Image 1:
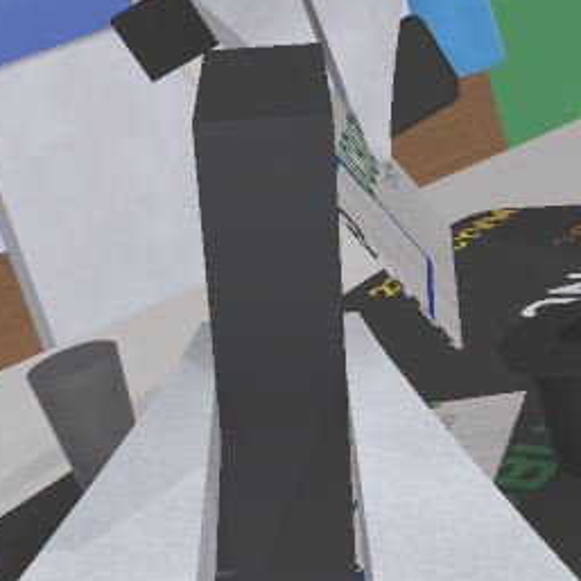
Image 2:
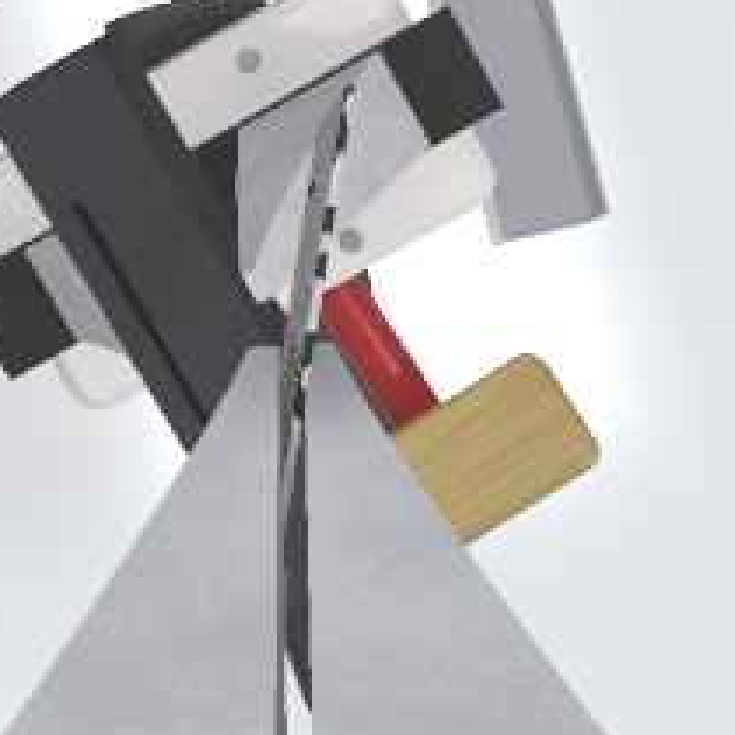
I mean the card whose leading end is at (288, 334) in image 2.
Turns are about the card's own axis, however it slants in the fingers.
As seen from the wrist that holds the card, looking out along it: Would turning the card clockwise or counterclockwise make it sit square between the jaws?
counterclockwise

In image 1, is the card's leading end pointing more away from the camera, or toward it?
toward

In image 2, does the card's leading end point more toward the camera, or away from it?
away
